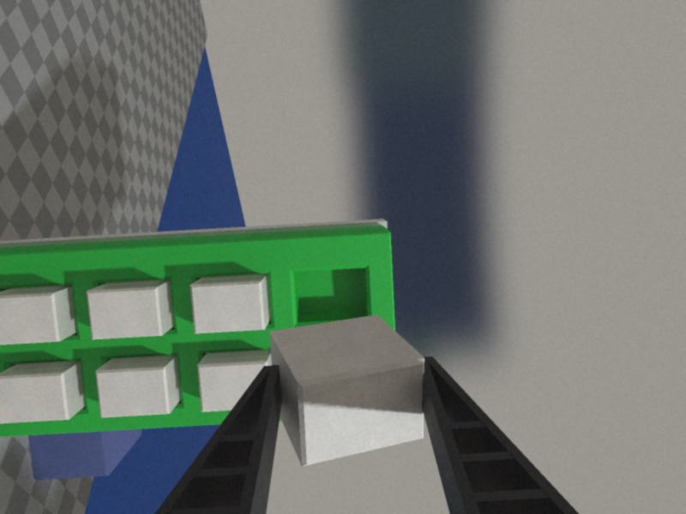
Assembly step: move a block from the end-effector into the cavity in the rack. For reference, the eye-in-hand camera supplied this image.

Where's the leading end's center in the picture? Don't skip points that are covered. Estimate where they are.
[325, 357]
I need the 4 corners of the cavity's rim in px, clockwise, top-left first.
[293, 272], [365, 268], [368, 319], [296, 323]
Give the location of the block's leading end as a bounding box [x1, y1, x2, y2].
[272, 317, 373, 398]
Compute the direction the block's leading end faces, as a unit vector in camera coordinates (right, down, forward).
[-0.32, -0.25, 0.91]
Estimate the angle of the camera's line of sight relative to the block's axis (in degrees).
30°
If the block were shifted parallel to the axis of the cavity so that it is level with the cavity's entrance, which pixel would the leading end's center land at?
[330, 292]
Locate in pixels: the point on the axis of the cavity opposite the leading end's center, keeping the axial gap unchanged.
[326, 363]
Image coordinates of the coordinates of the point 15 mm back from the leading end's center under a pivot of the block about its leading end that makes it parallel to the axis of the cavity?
[323, 378]
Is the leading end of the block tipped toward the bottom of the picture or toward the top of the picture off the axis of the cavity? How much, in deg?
Up, 8°
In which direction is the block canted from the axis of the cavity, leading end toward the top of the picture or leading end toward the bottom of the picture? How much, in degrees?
Up, 8°
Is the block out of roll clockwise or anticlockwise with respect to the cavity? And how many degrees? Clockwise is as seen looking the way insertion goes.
0°
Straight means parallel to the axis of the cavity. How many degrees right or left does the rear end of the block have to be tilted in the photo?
18° left.
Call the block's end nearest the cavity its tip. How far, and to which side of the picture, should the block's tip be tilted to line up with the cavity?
18° to the right
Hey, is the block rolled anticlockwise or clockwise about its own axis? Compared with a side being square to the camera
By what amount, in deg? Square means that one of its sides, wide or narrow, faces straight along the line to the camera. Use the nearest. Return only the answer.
Clockwise, 30°
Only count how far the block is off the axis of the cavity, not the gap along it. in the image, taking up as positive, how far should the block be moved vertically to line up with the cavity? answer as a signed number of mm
-1.4 mm
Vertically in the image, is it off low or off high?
High
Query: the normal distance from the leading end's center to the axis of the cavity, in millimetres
1.4 mm
